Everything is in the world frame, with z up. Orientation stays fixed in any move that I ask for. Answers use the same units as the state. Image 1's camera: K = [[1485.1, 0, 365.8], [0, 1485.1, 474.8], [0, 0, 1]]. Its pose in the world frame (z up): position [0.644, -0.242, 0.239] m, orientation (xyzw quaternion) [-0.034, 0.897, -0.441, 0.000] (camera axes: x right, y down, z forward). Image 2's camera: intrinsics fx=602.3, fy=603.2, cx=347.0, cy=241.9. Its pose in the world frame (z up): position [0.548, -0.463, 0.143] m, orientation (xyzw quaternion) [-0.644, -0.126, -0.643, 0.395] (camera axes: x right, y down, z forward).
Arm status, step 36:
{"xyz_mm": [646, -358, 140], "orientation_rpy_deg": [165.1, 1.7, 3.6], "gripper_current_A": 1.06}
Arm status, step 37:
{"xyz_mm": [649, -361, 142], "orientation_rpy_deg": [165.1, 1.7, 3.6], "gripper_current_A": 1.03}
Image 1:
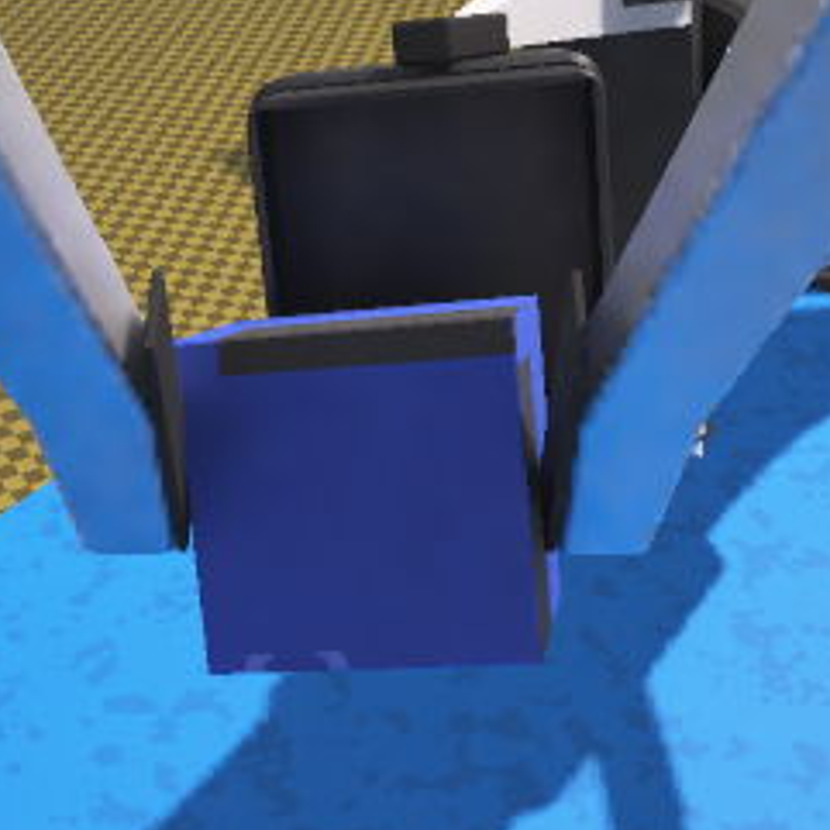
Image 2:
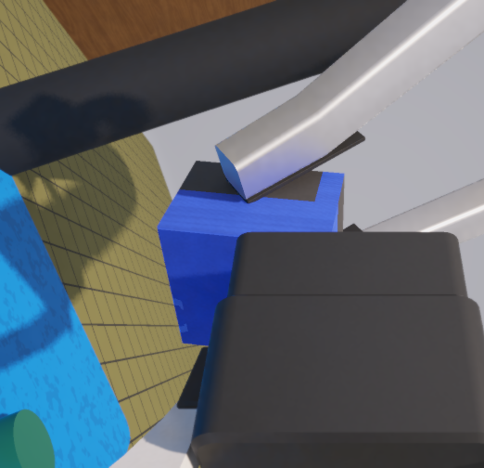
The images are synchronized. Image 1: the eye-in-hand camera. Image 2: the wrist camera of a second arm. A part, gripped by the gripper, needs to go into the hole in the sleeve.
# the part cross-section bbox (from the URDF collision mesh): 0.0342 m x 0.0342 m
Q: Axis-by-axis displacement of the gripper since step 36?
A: [3, -3, 2]

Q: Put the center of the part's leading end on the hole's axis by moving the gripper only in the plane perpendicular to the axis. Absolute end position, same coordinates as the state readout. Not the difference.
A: [646, -369, 162]

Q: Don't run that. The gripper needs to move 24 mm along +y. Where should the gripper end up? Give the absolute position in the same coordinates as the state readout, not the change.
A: [649, -337, 142]
